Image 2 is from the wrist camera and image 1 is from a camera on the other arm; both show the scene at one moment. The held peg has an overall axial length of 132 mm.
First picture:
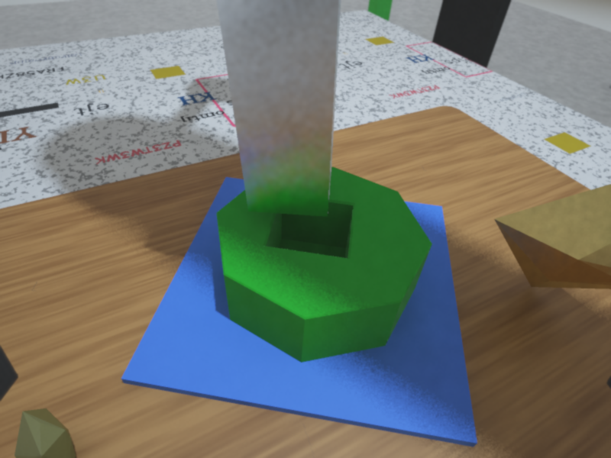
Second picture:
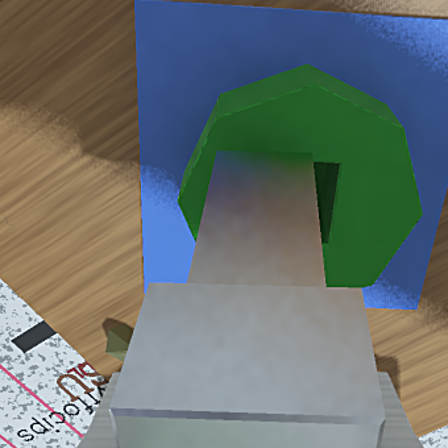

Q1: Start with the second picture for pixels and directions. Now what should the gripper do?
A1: Swing the held peg's rear end 3 degrees right and 3 degrees toward the camera, pivoting on its tip. Turn it 4 degrees clockwise, as seen from its rear end. Move the held peg 10.0 mm right and 11.2 mm away from the camera. Then slide it straight in.
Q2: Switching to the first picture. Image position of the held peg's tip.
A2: x=292, y=187
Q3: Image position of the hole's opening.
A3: x=312, y=222
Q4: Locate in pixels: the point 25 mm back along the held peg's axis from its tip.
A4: x=290, y=144
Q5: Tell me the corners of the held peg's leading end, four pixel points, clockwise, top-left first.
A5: x=261, y=163, x=331, y=167, x=327, y=216, x=248, y=211
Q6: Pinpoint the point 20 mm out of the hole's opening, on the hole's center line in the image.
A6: x=315, y=190
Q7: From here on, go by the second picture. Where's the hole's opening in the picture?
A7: x=289, y=203
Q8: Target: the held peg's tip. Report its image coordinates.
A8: x=263, y=193
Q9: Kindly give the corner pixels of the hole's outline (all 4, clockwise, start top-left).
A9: x=247, y=158, x=340, y=164, x=328, y=244, x=242, y=240
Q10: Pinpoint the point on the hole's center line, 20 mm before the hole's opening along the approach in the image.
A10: x=292, y=225
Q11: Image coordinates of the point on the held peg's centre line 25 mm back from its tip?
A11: x=262, y=226
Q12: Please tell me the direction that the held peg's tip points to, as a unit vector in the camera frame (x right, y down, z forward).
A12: [0.05, -0.55, 0.83]
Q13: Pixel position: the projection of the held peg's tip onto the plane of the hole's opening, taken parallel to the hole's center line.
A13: x=263, y=181
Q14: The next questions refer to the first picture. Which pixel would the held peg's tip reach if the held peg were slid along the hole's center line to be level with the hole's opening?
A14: x=291, y=207
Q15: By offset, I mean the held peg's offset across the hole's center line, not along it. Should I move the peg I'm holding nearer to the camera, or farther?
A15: I should move it nearer.
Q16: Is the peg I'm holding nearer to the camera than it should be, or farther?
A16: It's farther than it should be.
